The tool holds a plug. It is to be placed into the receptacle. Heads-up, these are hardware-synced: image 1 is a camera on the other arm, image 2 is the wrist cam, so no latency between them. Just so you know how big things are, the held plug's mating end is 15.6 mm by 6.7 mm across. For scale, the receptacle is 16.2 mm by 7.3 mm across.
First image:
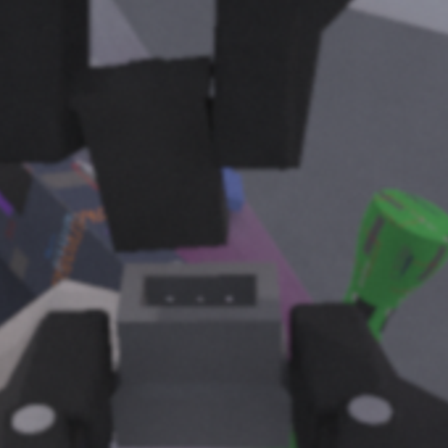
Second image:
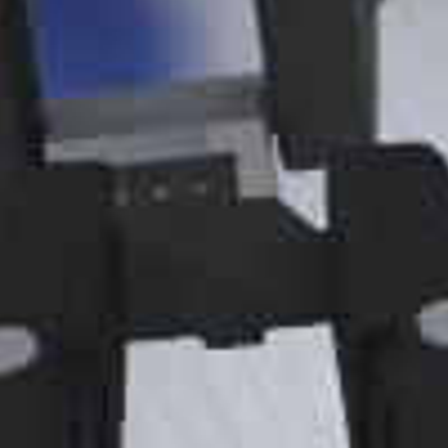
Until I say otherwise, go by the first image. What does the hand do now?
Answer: Swing the plug's tail end 6.6° right and 4.3° farther from the camera, pivoting on its leading end. Twist it 3.1° counterclockwise, as seen from its tail end. Move the plug 3 mm right and 3 mm closer to the camera. Then slide it straight in.
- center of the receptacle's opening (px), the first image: (199, 290)
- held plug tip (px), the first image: (173, 236)
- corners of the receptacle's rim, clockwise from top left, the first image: (143, 275), (256, 274), (258, 306), (139, 307)
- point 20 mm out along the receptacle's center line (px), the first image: (194, 164)
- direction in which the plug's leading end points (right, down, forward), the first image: [0.15, 0.82, 0.56]
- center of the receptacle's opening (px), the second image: (160, 196)
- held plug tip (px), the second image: (197, 236)
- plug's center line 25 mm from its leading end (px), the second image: (232, 287)
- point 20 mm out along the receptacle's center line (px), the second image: (156, 248)
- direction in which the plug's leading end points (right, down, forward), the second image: [-0.14, 0.04, 0.99]
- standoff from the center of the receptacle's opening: 7 mm
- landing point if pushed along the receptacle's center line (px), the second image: (197, 217)
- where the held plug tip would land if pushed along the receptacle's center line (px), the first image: (175, 279)
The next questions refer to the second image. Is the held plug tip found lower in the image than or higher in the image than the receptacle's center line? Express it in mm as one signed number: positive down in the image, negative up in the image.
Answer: 2
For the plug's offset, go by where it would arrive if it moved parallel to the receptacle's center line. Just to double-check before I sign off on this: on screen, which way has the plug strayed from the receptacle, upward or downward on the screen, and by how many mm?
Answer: Downward, 2 mm
